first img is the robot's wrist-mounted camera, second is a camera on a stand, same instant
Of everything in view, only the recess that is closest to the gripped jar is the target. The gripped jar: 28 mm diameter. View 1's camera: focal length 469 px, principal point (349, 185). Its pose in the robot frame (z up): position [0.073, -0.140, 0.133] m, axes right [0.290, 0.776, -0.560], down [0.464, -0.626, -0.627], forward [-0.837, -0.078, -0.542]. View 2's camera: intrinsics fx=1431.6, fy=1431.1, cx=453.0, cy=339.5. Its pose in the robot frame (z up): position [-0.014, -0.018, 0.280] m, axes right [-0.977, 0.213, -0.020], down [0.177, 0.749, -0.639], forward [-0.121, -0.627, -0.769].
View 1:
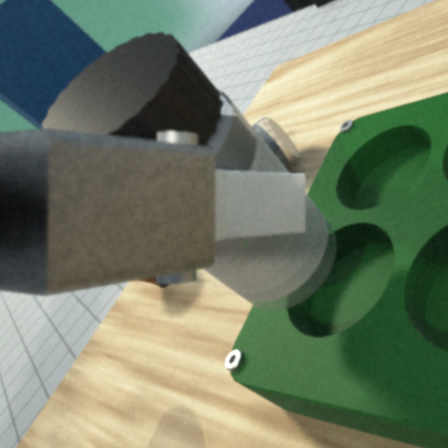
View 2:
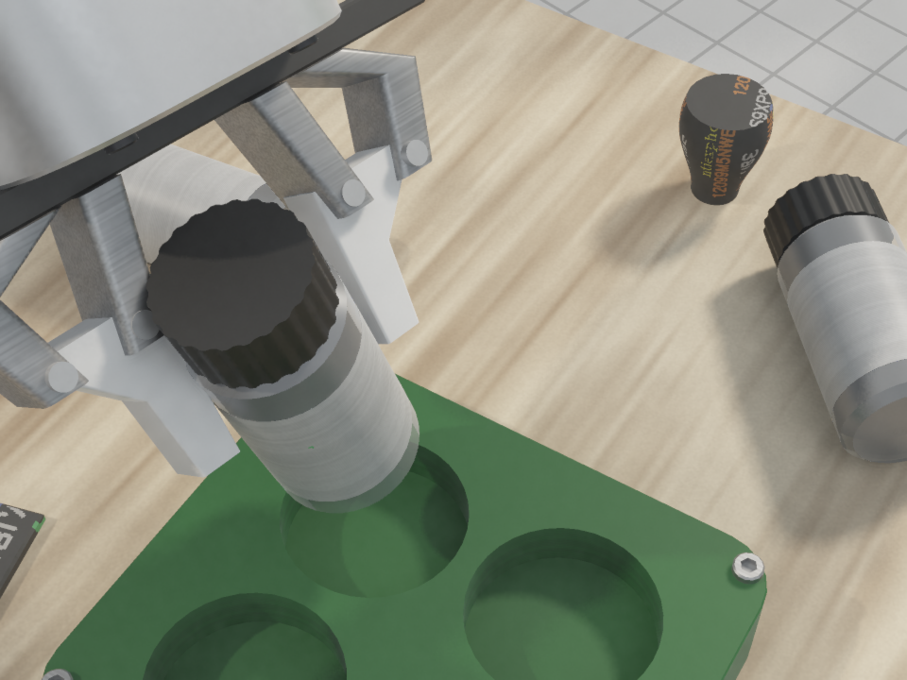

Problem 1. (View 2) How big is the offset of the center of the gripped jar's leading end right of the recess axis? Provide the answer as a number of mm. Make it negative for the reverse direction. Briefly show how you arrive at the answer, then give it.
Leading end at (348, 447), recess at (374, 514)
Gap along the axis ≈ 16.3 mm
Pushed straight in, it lands at (355, 495)
Its miss has a component of 16.8 px left
Scale that way ≈ 5.2 px/mm
Offset = 16.8 / 5.2 = 3.2 mm
Answer: -3.2
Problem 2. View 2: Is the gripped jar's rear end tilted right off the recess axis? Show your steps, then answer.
Leading end at (348, 447)
50 mm back along its center line: (256, 311)
If it were straight, that would be at (324, 263)
The difference has a component of 73.0 px left
At about 6.41 px/mm, that's 73.0 / 6.41 = 11.4 mm
Its rear end leans asin(11.4 / 50) = 13° that way, so its leading end points right
Answer: No
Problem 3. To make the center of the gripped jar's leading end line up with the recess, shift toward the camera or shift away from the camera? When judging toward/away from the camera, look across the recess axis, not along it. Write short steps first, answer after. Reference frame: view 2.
View 2: leading end at (348, 447), recess at (374, 514)
View 1: leading end at (289, 261), recess at (338, 275)
Let g be the gap along the axis, d the offset away from view 2's camera, and s the offset to the right in view 2
s ≈ -3.2 mm
In view 2 it looks 12.8 mm out along the axis: 0.55 g + 0.84 d + 0.01 s = 12.8
In view 1 it looks 11.7 mm out along the axis: 0.77 g + 0.22 d + 0.6 s = 11.7
Solving: g = 16.4 mm, d = 4.5 mm
Answer: Toward
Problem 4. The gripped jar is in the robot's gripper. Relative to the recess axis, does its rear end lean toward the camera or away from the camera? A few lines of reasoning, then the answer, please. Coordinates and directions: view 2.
Leading end at (348, 447)
50 mm back along its center line: (256, 311)
If it were straight, that would be at (324, 263)
The difference has a component of 32.4 px toward the camera
At about 4.72 px/mm, that's 32.4 / 4.72 = 6.9 mm
Its rear end leans asin(6.9 / 50) = 8° that way, so its leading end points away from the camera
Answer: Toward
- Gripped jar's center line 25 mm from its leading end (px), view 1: (235, 209)
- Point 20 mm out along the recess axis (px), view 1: (293, 234)
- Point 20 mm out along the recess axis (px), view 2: (367, 453)
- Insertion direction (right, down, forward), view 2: [0.02, 0.64, 0.77]
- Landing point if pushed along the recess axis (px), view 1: (327, 293)
